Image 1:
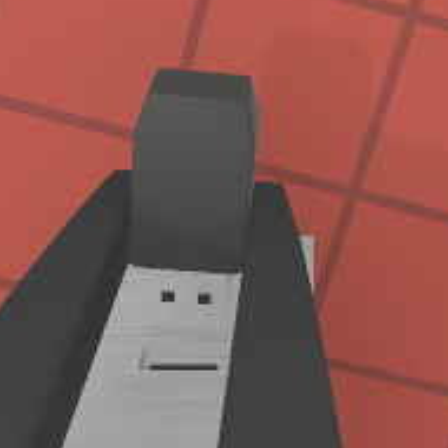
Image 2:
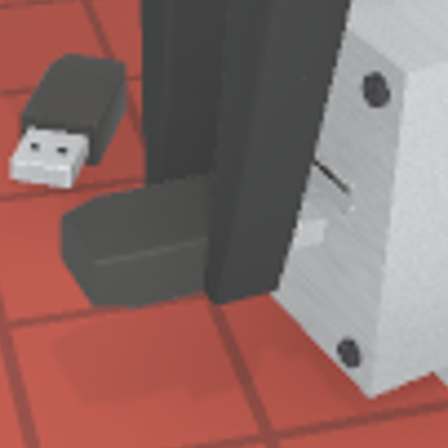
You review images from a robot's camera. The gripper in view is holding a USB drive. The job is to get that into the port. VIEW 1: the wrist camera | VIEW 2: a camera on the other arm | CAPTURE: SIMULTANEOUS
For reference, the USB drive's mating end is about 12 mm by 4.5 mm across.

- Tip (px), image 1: [186, 319]
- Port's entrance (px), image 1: [184, 357]
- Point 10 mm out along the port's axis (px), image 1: [182, 296]
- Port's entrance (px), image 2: [324, 180]
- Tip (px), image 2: [307, 209]
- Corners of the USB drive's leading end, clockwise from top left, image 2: [290, 176], [327, 218], [324, 243], [287, 200]
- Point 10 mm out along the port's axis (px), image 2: [270, 199]
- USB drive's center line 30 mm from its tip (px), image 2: [129, 248]
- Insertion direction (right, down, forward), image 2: [0.85, -0.30, 0.44]
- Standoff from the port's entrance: 3.1 mm
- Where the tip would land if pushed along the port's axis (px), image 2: [324, 203]
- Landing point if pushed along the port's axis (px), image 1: [187, 337]
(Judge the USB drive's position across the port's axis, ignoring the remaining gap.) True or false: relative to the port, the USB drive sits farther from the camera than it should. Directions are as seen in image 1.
True
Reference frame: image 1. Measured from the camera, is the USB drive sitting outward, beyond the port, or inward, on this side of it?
Outward
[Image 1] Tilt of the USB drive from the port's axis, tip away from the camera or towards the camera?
Away
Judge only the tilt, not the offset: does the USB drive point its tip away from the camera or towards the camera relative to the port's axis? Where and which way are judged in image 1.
Away
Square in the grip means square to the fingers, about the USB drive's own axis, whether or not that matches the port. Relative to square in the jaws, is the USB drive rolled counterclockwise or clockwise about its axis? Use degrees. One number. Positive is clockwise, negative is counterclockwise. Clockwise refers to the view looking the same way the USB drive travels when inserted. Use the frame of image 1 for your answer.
0
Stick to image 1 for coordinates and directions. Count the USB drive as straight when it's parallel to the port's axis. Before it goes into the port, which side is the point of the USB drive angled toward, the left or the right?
It's angled toward the left.
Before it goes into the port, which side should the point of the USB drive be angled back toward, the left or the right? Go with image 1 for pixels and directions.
It should be angled back toward the right.
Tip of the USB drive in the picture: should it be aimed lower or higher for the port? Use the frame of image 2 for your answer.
higher
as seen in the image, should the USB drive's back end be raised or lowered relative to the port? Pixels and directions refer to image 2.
it should be lowered.
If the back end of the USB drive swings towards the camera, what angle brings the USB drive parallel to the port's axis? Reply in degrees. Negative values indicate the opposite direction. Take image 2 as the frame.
1
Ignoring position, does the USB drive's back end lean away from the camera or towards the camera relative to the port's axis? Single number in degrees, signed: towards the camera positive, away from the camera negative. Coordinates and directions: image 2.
-1
